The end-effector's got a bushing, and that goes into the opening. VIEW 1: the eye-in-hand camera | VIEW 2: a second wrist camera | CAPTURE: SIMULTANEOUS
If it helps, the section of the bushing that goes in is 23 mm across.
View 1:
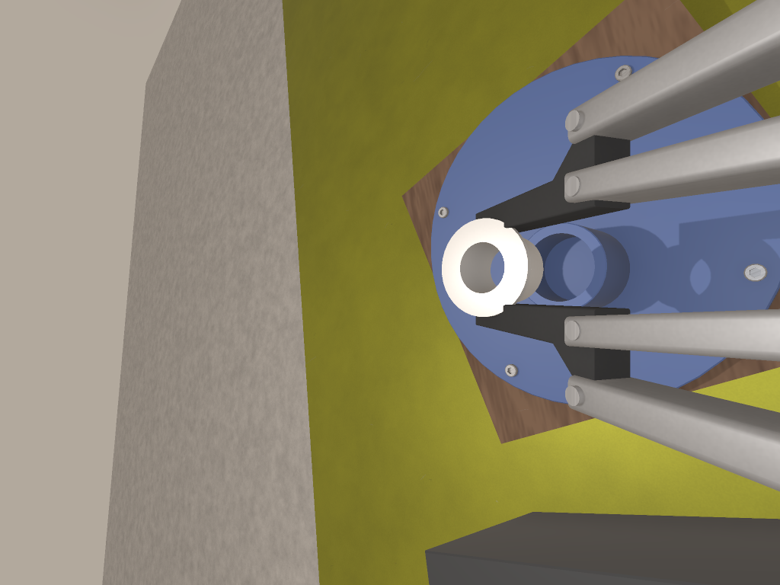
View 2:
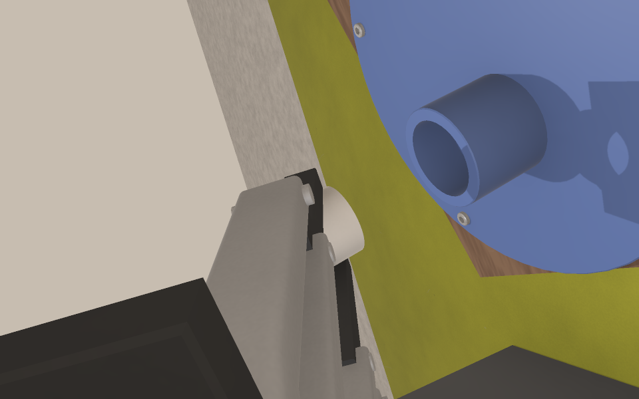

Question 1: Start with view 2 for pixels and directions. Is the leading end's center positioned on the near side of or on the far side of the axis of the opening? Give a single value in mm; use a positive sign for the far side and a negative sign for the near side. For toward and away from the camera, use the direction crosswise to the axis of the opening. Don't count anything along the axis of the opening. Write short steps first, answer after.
View 2: leading end at [343, 218], opening at [439, 159]
View 1: leading end at [511, 269], opening at [558, 267]
Let g be the gap along the axis, d the offset away from view 2's camera, and s the offset downward in view 2
s ≈ 2.0 mm
In view 2 it looks 34.9 mm out along the axis: 0.86 g + 0.51 d = 34.9
In view 1 it looks 2.2 mm across the axis (down is positive): 0.57 d + 0.82 s = 2.2
Solving: g = 40.0 mm, d = 1.0 mm
Final answer: 1.0
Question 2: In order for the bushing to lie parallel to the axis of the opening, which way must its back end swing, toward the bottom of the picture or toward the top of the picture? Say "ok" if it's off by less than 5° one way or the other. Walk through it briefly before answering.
Leading end at [343, 218]
10 mm back along its center line: [316, 233]
If it were straight, that would be at [316, 233]
The difference has a component of 0.1 px toward the bottom of the picture
At about 3.21 px/mm, that's 0.1 / 3.21 = 0.0 mm
Its back end leans asin(0.0 / 10) = 0° that way
Final answer: ok
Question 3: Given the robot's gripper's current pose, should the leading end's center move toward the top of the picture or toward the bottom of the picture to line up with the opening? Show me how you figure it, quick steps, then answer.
Leading end at [343, 218], opening at [439, 159]
Gap along the axis ≈ 40.0 mm
Pushed straight in, it lands at [440, 164]
Its miss has a component of 5.8 px toward the bottom of the picture
Scale that way ≈ 2.95 px/mm
Offset = 5.8 / 2.95 = 2.0 mm
Final answer: up
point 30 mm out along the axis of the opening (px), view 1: [524, 264]
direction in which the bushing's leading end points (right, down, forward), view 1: [0.70, -0.01, 0.71]
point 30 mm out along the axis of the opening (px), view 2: [367, 198]
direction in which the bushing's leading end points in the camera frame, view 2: [0.84, -0.45, 0.30]
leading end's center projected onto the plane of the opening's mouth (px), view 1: [558, 272]
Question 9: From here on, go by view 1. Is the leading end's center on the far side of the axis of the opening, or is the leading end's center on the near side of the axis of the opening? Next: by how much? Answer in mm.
near side, 0.3 mm
